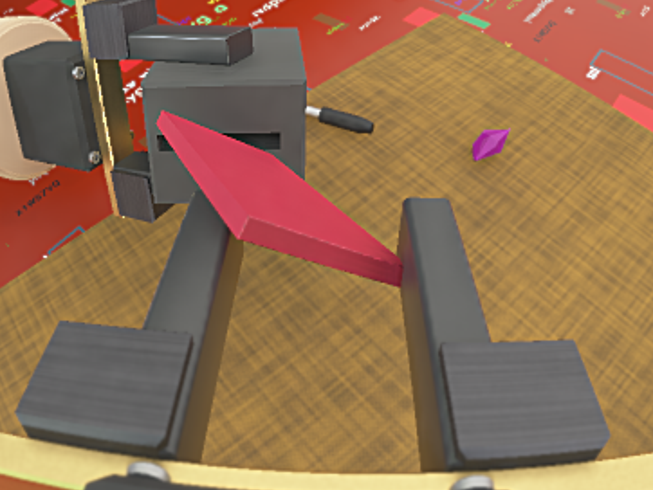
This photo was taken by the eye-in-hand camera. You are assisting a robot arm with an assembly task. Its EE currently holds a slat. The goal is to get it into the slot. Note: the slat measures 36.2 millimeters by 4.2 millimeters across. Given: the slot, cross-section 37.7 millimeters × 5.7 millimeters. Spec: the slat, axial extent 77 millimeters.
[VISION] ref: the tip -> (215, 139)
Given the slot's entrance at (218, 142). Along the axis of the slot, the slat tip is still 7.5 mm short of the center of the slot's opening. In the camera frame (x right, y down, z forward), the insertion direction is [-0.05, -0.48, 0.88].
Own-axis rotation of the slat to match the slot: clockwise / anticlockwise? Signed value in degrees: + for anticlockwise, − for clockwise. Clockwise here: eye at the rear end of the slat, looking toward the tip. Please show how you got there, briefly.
Across its tip, its midline runs from (212, 146) to (218, 132)
Matched to the slot, that would run from (216, 146) to (215, 132)
So it's rolled about 29° clockwise
Answer: +29
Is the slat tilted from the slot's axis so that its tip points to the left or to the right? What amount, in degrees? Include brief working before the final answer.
Tip at (215, 139)
50 mm back along its center line: (278, 201)
If it were straight, that would be at (195, 237)
The difference has a component of 73.9 px to the right
At about 4.75 px/mm, that's 73.9 / 4.75 = 15.6 mm
Its rear end leans asin(15.6 / 50) = 18° that way, so its tip points to the left
Answer: 18° left
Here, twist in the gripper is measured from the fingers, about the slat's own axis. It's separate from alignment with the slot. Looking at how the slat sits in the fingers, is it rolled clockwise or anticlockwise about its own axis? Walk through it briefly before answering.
Across its tip, its midline runs from (212, 146) to (218, 132)
Square in the fingers, that would run from (215, 146) to (215, 132)
So it's rolled about 27° clockwise
Answer: clockwise
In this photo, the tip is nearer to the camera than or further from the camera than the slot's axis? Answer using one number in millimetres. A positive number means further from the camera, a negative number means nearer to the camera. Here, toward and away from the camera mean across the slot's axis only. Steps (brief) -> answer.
Tip at (215, 139), slot at (218, 142)
Gap along the axis ≈ 7.5 mm
Pushed straight in, it lands at (217, 129)
Its miss has a component of 12.6 px nearer to the camera
Scale that way ≈ 3.02 px/mm
Offset = 12.6 / 3.02 = 4.2 mm
Answer: -4.2
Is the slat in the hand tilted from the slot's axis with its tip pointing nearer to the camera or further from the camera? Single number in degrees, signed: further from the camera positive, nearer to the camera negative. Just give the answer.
+13
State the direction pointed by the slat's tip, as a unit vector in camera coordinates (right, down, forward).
[-0.40, -0.33, 0.86]
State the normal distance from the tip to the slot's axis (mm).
4.3
